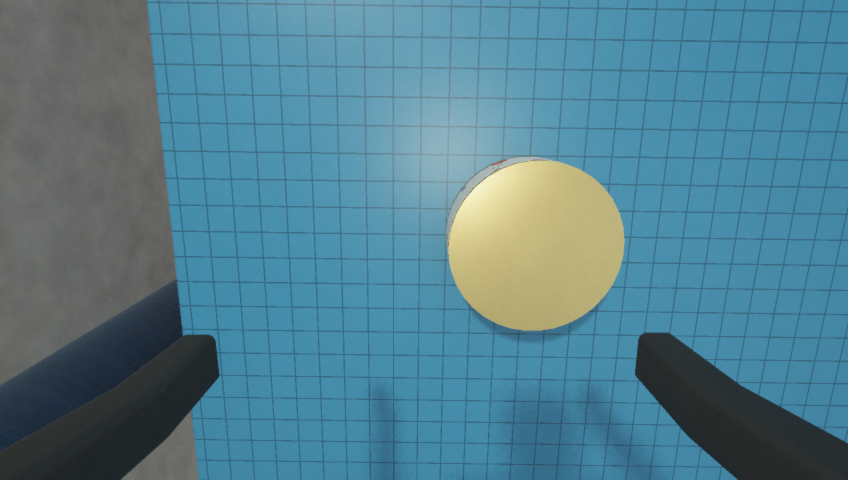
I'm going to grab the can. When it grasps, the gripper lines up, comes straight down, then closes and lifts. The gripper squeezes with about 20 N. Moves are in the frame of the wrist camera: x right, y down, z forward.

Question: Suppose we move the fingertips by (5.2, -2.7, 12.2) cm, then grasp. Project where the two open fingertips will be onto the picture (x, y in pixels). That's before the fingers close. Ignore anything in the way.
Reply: (421, 246) and (632, 245)

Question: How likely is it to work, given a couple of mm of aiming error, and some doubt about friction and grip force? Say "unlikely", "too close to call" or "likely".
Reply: likely

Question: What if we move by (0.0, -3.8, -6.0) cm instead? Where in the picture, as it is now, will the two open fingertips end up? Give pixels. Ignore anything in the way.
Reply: (20, 178) and (840, 173)

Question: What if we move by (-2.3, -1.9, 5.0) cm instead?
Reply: (212, 269) and (509, 268)

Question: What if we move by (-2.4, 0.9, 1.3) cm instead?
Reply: (154, 379) and (532, 378)

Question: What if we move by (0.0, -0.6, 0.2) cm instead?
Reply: (221, 334) and (632, 332)

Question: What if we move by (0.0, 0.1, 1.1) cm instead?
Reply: (235, 352) and (618, 350)

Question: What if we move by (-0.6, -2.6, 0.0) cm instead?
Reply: (194, 256) and (613, 254)

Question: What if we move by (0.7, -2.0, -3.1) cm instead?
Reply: (184, 294) and (745, 291)
